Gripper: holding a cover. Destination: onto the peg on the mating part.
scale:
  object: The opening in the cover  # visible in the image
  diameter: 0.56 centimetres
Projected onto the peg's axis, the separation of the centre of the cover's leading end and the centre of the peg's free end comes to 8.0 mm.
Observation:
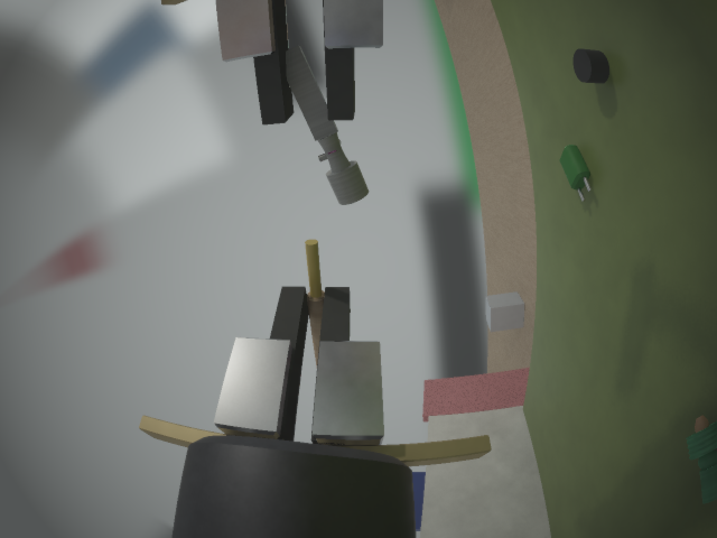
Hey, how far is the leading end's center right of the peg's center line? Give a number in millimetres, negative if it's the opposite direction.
18.9

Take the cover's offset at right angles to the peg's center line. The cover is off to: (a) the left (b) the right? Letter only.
b

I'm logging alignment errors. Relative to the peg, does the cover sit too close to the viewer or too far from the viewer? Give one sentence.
It sits too far from the viewer.

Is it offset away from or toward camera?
Away
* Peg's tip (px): (311, 241)
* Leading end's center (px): (353, 197)
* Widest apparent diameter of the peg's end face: 13 px
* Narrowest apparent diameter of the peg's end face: 6 px
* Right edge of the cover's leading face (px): (369, 191)
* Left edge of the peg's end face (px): (304, 242)
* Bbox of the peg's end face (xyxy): [304, 239, 317, 244]
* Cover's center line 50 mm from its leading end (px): (310, 99)
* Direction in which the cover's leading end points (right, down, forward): [0.37, 0.77, 0.53]
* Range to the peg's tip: 11.6 cm
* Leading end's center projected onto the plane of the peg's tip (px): (354, 212)
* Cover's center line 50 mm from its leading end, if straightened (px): (353, 90)
